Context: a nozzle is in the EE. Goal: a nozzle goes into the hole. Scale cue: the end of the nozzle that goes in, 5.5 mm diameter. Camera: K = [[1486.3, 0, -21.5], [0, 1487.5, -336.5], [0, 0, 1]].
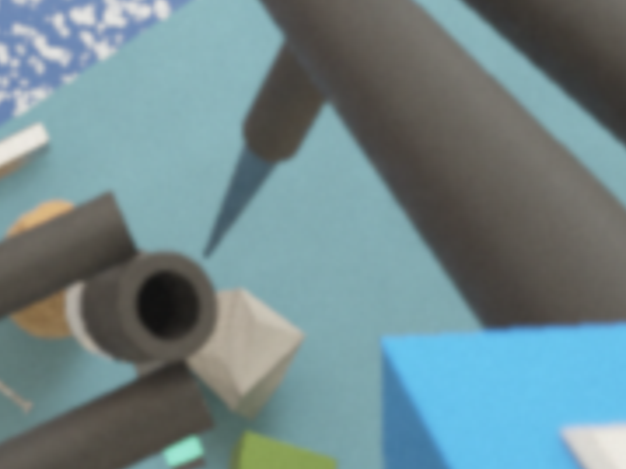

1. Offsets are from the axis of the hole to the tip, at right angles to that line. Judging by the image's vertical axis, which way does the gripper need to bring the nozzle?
Down
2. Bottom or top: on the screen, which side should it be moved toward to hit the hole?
bottom
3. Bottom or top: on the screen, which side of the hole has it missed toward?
top
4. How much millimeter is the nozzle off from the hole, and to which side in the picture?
2 mm to the right
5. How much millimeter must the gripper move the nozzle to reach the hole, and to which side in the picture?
2 mm to the left
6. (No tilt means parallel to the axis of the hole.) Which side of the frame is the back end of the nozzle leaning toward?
Right
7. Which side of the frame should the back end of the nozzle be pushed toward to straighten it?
Left
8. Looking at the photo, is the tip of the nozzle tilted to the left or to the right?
To the left.
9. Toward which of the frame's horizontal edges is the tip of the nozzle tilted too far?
Toward the bottom edge
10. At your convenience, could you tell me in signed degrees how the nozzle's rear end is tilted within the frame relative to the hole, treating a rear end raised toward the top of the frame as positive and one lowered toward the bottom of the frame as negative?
+22°
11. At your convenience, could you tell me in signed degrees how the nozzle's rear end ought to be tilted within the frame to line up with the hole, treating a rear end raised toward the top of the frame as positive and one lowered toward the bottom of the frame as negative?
-22°
